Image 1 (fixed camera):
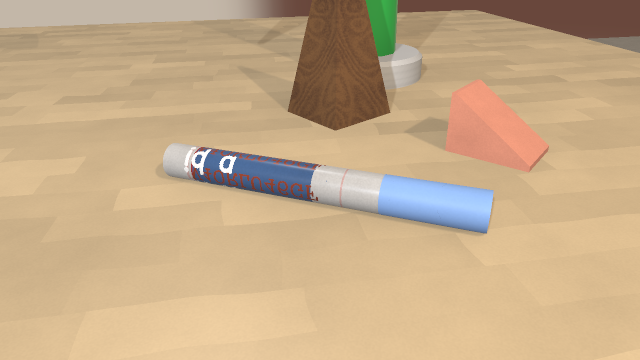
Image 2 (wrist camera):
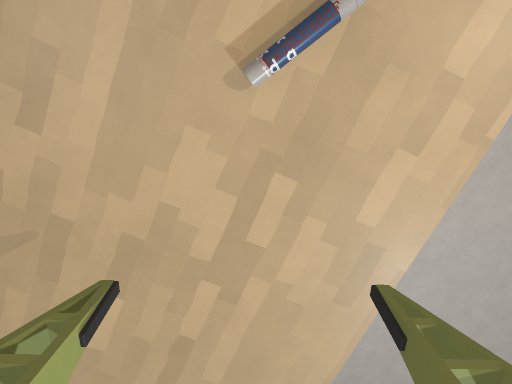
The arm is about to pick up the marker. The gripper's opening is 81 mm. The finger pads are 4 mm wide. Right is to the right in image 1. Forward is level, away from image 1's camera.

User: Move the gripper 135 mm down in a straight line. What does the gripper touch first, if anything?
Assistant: Nothing
